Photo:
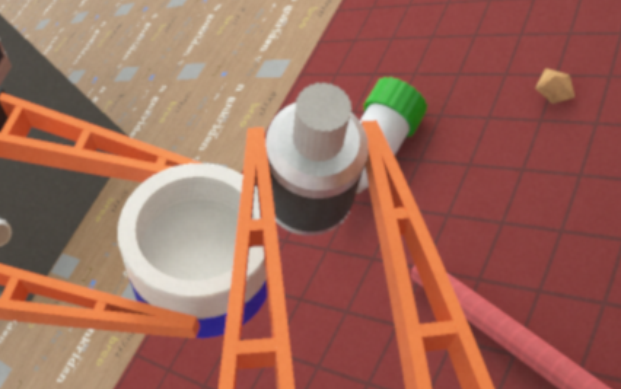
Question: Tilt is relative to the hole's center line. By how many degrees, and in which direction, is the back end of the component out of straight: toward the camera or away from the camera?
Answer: 9°, toward the camera

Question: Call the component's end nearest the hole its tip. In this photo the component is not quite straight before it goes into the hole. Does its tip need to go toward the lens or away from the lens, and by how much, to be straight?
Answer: Toward the lens, 9°

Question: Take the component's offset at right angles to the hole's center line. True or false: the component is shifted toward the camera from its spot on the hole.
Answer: False

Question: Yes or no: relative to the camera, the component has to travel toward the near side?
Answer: Yes

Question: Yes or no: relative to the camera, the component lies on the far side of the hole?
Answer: Yes

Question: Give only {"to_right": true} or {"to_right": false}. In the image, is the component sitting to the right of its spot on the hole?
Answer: {"to_right": true}
